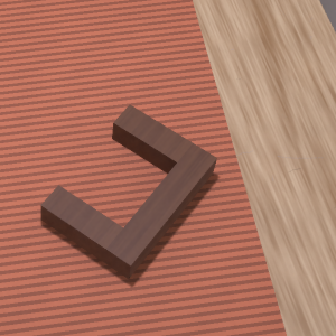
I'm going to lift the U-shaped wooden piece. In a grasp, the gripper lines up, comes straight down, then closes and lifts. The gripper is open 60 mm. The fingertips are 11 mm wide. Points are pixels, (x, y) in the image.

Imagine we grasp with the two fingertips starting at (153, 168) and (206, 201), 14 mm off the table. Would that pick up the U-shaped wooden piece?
Yes
